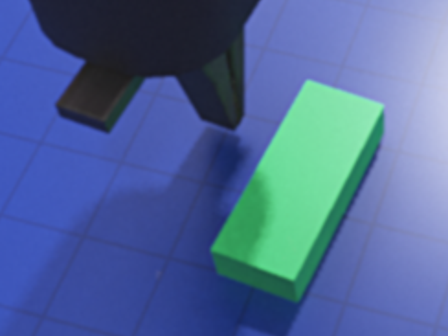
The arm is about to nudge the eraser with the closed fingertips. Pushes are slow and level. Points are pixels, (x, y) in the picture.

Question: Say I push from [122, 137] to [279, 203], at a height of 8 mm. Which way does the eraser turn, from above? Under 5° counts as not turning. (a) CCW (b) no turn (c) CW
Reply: a
